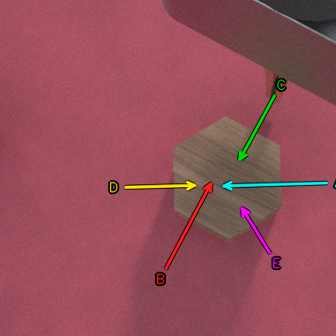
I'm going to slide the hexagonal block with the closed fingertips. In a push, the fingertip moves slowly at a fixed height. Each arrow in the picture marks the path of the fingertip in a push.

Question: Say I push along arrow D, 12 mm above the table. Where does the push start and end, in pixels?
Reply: From [125, 187] to [194, 185]

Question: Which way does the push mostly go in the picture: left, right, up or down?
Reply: right

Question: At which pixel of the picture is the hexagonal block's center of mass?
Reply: [227, 182]

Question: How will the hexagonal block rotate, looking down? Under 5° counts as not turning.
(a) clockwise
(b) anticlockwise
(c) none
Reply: c
